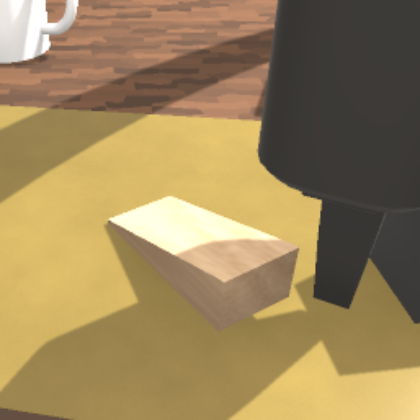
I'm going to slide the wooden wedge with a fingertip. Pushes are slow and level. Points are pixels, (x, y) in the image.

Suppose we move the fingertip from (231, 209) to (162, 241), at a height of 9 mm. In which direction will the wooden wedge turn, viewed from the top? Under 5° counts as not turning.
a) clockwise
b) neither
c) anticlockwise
c
